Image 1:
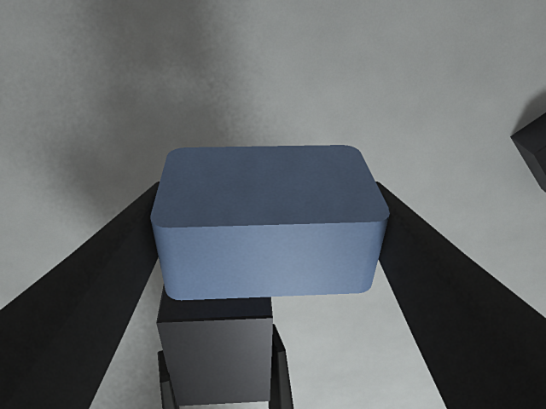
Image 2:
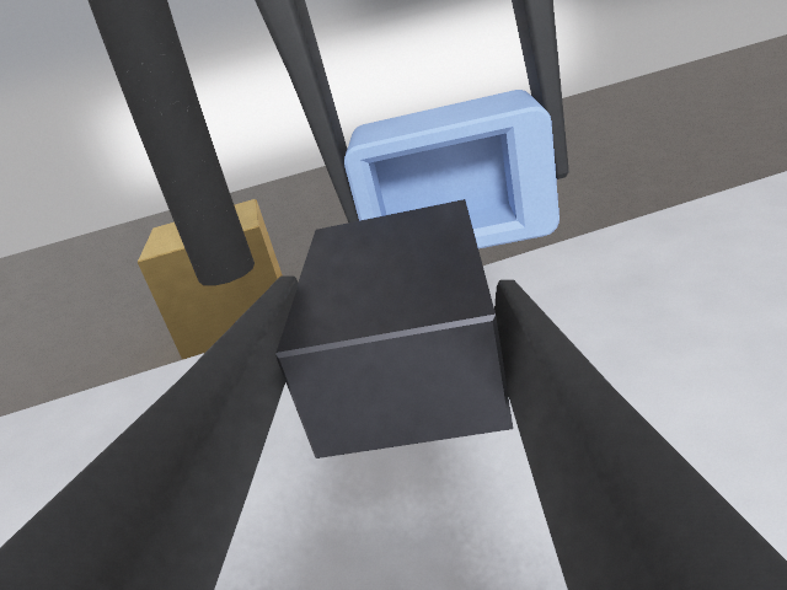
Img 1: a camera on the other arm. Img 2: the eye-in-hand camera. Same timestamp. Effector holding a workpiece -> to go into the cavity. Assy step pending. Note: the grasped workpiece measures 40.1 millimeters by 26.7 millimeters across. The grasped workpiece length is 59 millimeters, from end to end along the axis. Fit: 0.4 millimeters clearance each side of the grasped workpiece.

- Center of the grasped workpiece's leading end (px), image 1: (216, 289)
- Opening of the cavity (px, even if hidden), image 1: (258, 251)
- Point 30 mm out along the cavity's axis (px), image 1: (258, 311)
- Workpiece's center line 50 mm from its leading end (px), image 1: (223, 365)
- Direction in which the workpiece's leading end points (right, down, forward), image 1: [0.02, -0.79, -0.61]
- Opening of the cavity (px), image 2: (444, 194)
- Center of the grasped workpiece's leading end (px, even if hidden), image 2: (399, 258)
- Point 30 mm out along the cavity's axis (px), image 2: (452, 234)
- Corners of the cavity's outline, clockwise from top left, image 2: (368, 165), (507, 134), (517, 222), (388, 248)
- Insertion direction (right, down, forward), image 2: [0.02, -0.50, 0.86]
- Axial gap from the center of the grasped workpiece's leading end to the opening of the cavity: 24.6 mm
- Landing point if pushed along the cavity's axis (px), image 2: (400, 224)
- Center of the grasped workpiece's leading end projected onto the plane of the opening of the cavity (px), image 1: (211, 239)

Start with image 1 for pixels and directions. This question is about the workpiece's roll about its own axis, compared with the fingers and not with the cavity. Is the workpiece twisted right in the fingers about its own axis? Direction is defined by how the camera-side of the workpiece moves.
No

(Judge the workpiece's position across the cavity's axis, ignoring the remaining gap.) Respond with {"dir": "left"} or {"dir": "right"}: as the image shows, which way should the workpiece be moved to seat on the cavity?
{"dir": "right"}

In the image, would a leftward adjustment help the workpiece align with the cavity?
No

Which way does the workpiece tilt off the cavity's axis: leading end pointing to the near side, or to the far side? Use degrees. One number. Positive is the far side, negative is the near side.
0

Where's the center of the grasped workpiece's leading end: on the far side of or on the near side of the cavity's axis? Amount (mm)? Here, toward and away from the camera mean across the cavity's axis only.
Far side, 7.0 mm

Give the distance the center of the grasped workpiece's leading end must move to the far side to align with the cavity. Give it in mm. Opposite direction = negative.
-7.0

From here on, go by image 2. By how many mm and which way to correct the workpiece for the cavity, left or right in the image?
14.3 mm right
